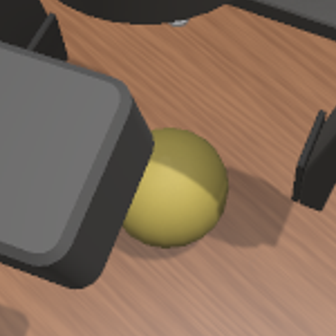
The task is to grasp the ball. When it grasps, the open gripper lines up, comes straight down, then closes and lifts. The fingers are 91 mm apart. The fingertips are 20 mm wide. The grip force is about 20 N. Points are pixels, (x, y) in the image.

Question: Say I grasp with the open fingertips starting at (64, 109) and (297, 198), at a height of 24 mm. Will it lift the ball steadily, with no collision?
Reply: Yes.
